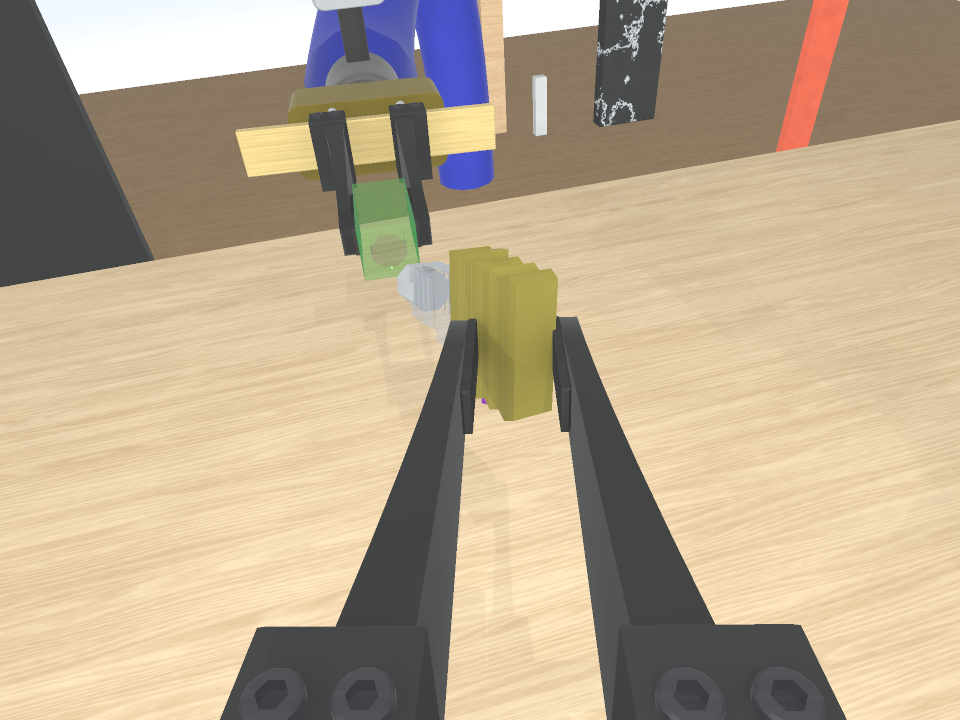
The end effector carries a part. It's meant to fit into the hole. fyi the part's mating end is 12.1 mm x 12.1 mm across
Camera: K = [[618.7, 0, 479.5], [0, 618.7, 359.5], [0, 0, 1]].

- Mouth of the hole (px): (389, 251)
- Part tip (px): (414, 281)
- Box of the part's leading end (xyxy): [397, 263, 431, 299]
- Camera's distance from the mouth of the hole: 22.5 cm
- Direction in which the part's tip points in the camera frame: [-0.49, -0.33, 0.81]
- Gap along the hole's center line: 27.7 mm
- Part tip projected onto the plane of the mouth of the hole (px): (406, 242)
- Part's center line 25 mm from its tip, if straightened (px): (423, 325)

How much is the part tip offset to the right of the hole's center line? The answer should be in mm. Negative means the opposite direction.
6.4

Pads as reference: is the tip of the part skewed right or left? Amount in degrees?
31 deg left

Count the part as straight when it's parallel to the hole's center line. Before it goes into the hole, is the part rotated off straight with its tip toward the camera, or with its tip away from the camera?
It's rotated with its tip away from the camera.

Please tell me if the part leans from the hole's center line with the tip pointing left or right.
Left

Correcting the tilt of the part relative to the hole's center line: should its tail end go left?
Yes

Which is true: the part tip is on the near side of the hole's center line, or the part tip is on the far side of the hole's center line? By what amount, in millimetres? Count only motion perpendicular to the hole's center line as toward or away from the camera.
2.4 mm to the near side

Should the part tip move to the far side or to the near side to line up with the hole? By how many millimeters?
2.4 mm to the far side
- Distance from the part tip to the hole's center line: 6.8 mm
